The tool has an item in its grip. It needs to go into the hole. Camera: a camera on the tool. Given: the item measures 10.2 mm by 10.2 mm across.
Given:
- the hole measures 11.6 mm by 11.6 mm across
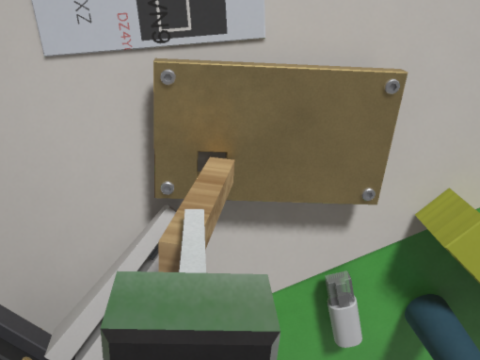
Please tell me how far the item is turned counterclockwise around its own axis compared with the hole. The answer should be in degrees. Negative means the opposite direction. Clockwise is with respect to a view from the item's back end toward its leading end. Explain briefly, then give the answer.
Across its leading end, its midline runs from (209, 168) to (233, 171)
Matched to the hole, that would run from (209, 168) to (233, 171)
So it's rolled about 0°
=> 0
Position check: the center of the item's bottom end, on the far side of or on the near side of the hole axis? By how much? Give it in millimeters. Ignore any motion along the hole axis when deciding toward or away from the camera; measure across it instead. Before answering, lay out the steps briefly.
Leading end at (221, 170), hole at (211, 165)
Gap along the axis ≈ 1.4 mm
Pushed straight in, it lands at (221, 168)
Its miss has a component of 4.1 px to the far side
Scale that way ≈ 2.25 px/mm
Offset = 4.1 / 2.25 = 1.8 mm
=> 1.8 mm to the far side
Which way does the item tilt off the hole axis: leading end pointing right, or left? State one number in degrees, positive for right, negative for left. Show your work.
Leading end at (221, 170)
50 mm back along its center line: (190, 231)
If it were straight, that would be at (228, 235)
The difference has a component of 37.8 px left
At about 3.27 px/mm, that's 37.8 / 3.27 = 11.6 mm
Its back end leans asin(11.6 / 50) = 13° that way, so its leading end points right
=> 13
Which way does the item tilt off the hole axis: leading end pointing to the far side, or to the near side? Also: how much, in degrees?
2° to the far side
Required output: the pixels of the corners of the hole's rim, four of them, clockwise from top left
(198, 151), (226, 152), (225, 178), (197, 177)
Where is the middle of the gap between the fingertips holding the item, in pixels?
(193, 237)
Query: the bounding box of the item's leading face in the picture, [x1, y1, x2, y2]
[209, 157, 234, 183]
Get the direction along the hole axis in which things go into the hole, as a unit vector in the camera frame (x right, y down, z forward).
[-0.02, -0.42, 0.91]
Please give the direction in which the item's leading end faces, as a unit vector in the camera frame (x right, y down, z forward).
[0.21, -0.40, 0.89]
